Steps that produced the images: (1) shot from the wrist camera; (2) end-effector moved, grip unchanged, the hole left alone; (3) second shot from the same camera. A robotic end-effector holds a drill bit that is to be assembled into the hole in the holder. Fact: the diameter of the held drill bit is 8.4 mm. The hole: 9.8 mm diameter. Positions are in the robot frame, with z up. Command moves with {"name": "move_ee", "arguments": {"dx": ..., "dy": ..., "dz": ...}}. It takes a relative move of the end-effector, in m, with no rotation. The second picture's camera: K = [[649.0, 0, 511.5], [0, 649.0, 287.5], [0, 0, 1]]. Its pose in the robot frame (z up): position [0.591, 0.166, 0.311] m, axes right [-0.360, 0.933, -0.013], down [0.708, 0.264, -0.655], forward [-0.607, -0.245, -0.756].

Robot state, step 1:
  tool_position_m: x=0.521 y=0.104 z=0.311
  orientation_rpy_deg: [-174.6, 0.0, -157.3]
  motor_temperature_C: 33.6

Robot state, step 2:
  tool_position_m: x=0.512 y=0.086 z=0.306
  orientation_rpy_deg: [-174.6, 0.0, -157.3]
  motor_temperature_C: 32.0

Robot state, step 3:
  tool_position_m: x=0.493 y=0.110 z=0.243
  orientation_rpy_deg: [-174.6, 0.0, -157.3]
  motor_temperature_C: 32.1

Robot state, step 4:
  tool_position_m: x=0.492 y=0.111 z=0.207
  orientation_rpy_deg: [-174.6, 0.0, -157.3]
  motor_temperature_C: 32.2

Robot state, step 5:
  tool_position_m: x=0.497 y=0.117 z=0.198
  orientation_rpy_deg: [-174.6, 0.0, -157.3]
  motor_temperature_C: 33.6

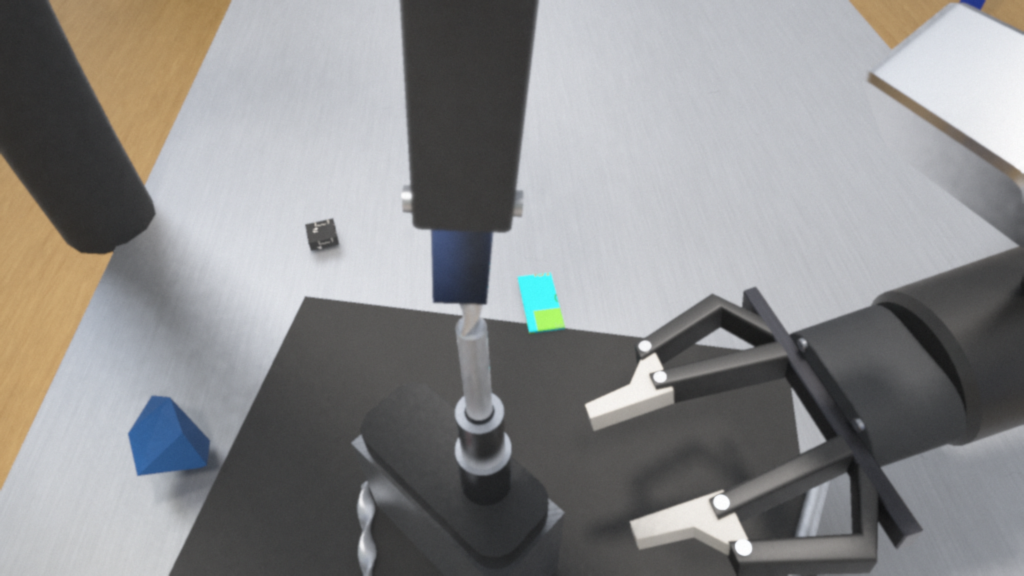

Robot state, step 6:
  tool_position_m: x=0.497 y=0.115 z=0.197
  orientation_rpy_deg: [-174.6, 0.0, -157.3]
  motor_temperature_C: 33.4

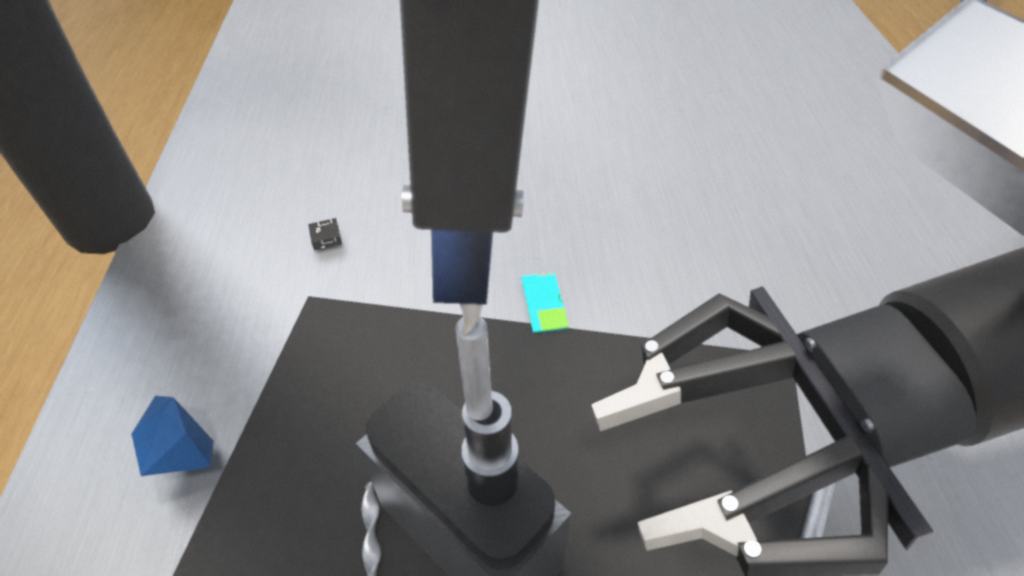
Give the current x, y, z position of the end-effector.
x=0.497 y=0.115 z=0.197
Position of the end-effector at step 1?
x=0.521 y=0.104 z=0.311
